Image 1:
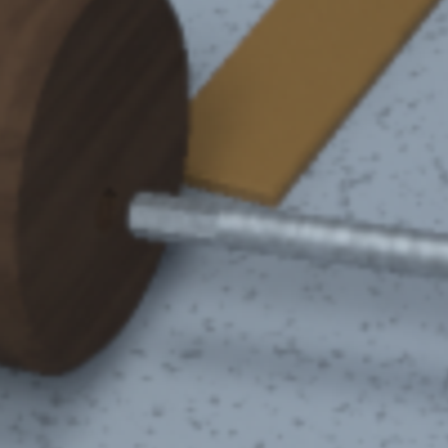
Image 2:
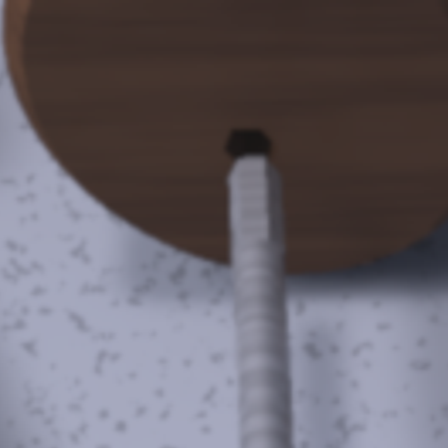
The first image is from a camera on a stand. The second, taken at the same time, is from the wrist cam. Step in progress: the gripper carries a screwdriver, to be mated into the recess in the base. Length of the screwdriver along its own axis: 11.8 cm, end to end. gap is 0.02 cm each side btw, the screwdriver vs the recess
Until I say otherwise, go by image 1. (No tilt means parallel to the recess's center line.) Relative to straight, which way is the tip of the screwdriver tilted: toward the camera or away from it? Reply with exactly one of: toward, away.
toward
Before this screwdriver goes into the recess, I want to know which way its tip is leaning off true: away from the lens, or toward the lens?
Toward the lens
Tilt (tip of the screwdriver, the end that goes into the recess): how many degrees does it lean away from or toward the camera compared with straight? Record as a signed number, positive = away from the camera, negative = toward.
-4°
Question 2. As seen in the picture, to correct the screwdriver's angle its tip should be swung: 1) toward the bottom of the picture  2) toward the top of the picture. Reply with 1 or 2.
2
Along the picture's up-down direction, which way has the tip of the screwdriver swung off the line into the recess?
Downward
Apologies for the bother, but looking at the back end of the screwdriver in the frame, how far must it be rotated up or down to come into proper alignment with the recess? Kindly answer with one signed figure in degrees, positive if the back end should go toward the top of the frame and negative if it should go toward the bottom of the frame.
-4°
